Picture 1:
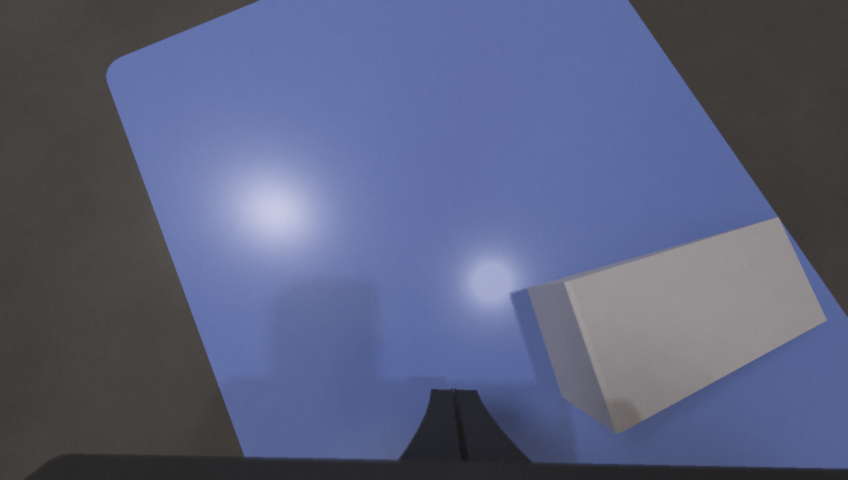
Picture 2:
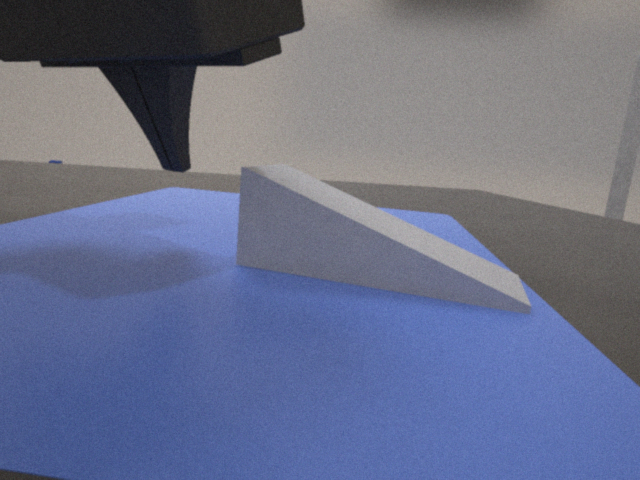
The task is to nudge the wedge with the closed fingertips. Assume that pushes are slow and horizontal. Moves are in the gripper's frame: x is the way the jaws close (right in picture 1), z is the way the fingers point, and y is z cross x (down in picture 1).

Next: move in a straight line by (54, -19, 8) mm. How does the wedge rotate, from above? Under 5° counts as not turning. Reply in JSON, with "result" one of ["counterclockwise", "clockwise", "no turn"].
{"result": "no turn"}
